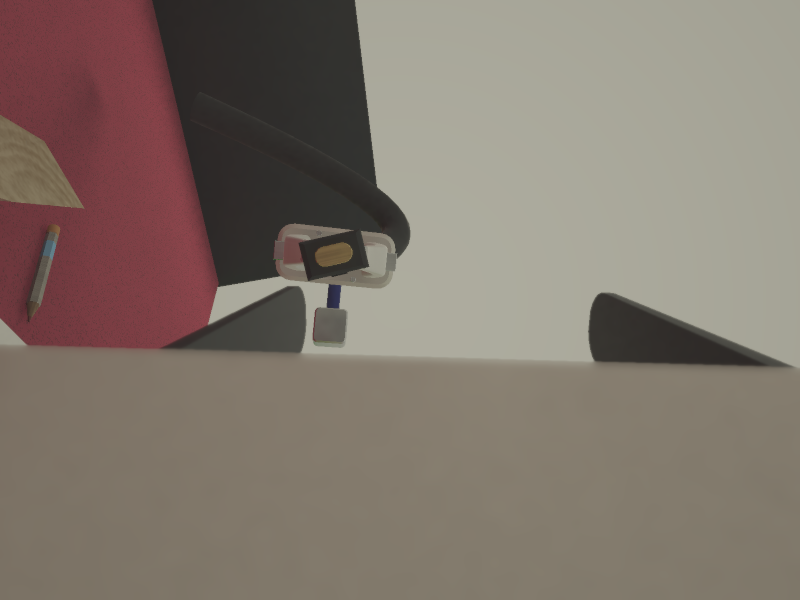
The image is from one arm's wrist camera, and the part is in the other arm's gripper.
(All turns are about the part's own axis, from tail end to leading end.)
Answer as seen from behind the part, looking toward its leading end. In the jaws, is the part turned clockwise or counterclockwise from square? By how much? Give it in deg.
clockwise, 19°
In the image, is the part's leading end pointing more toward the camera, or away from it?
toward
